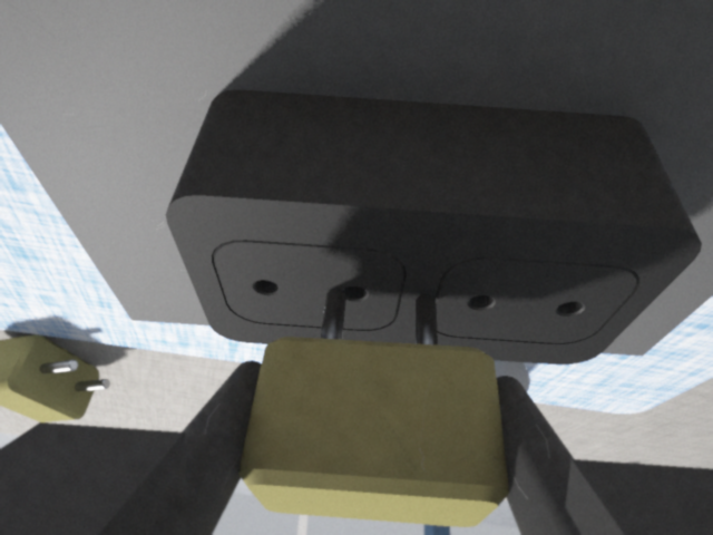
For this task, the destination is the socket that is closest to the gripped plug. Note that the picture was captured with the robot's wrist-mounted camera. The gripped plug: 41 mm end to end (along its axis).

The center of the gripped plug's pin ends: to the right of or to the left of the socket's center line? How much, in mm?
right, 15.1 mm

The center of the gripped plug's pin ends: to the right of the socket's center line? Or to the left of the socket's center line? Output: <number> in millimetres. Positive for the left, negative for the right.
-15.1

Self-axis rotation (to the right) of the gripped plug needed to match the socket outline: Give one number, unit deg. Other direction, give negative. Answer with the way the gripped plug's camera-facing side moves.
3

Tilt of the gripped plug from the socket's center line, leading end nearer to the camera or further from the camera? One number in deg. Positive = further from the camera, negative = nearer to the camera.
0

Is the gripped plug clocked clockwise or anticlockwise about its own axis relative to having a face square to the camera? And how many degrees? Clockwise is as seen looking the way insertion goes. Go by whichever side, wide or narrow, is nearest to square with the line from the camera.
0 degrees
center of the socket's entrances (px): (310, 291)
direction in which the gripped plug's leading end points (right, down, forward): [0.07, -0.80, 0.60]
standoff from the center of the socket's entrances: 0.3 mm
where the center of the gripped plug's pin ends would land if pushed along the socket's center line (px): (380, 295)
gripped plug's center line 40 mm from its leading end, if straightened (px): (374, 502)
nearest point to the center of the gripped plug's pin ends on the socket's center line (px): (310, 292)
